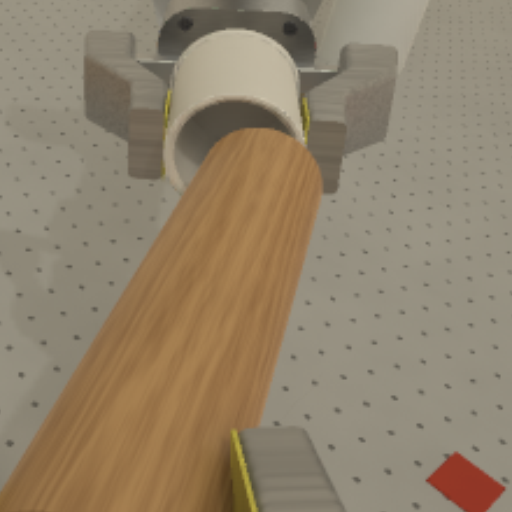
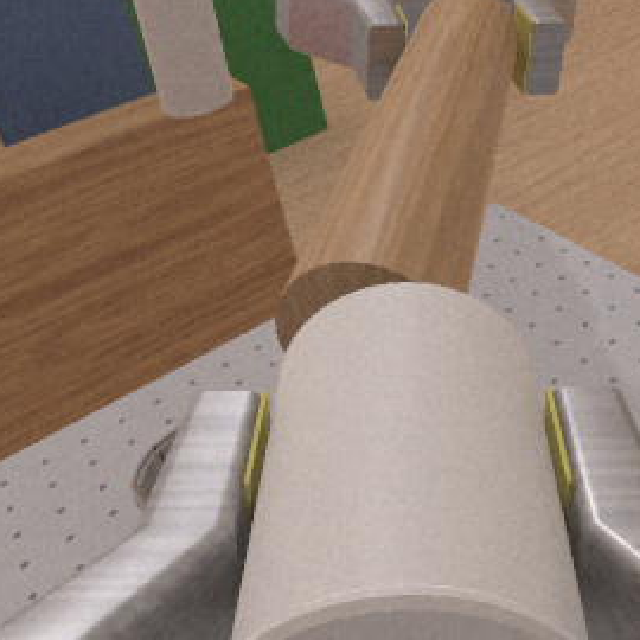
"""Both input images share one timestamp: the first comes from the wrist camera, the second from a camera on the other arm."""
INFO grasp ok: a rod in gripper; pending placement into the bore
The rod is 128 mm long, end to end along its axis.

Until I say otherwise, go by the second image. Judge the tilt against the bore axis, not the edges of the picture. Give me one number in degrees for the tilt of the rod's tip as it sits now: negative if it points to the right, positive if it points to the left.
+11.4°
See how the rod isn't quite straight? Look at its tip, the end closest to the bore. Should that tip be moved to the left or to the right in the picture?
Right
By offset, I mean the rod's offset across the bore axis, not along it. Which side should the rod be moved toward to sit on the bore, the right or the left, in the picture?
right
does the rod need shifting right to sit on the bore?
yes
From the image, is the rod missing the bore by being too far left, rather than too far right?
Yes
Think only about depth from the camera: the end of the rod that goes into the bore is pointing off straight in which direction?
Away from the camera
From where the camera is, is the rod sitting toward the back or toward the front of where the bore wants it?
back
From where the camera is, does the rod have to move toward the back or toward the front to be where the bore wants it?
front
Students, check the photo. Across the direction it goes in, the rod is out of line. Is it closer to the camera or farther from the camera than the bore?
Farther
